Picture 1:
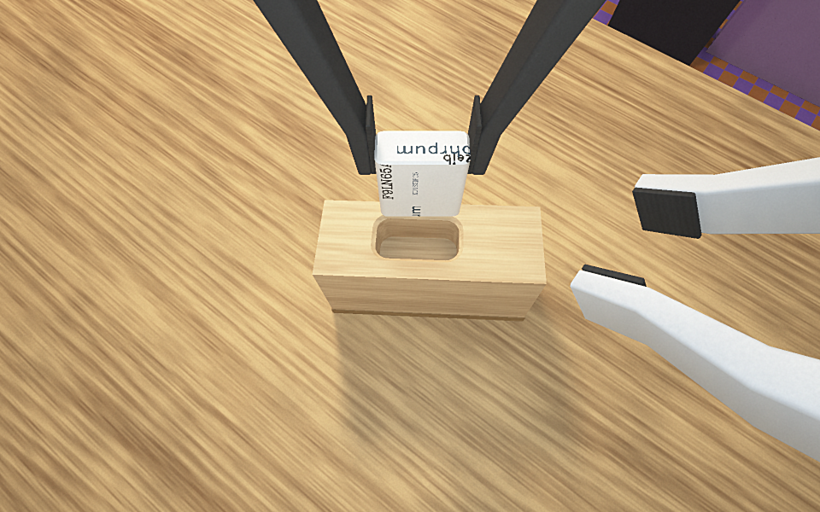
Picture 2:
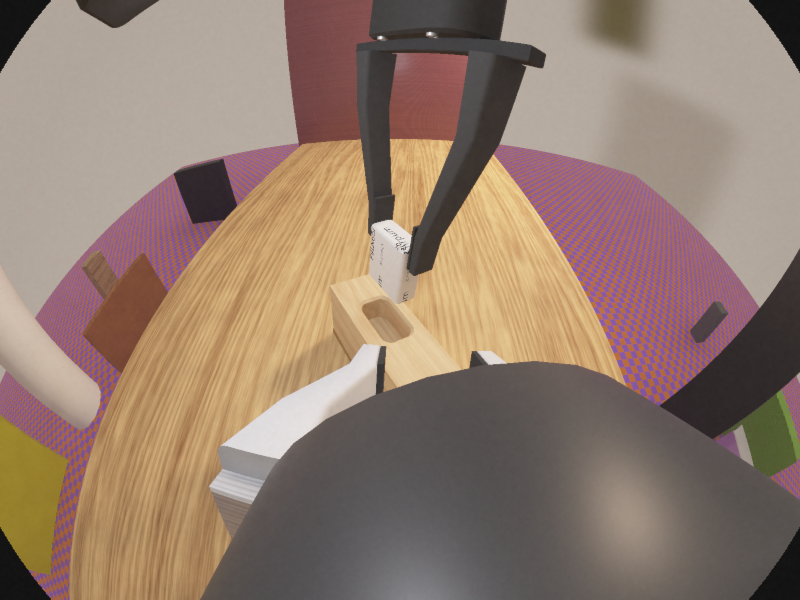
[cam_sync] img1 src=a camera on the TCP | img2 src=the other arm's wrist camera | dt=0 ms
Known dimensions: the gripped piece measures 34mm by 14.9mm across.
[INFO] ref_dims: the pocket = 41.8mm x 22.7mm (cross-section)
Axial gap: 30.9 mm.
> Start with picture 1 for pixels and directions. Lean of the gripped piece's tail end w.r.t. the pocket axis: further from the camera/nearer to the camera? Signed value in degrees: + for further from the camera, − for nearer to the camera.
-1.1

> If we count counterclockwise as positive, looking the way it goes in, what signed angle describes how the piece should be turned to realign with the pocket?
-3.3°

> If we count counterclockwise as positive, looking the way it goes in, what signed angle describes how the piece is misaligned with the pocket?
3.3°

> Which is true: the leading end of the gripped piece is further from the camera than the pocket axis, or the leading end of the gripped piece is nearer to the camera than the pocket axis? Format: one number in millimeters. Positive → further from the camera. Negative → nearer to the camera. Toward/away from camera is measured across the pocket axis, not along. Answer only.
0

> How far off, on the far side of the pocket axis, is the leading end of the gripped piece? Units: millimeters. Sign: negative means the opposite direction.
0

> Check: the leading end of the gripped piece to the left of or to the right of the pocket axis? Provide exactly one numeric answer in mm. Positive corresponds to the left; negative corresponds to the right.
-2

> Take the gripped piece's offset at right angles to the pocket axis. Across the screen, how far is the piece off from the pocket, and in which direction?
2 mm to the right

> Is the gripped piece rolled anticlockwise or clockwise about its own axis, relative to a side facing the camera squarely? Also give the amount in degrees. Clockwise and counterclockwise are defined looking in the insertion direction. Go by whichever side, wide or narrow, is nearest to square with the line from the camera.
Anticlockwise, 2.6°
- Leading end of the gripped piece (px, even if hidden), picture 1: (420, 202)
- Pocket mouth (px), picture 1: (417, 237)
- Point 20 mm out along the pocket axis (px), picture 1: (416, 216)
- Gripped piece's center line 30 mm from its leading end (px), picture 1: (421, 159)
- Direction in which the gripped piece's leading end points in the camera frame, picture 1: [0.00, 0.41, 0.91]
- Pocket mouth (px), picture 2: (385, 317)
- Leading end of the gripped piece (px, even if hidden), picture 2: (391, 285)
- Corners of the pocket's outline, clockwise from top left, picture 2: (358, 304), (384, 295), (415, 331), (386, 343)
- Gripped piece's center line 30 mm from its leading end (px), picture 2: (395, 246)
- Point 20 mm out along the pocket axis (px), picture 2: (387, 296)
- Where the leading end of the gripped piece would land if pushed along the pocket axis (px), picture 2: (387, 318)
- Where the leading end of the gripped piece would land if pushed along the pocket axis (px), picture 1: (420, 236)
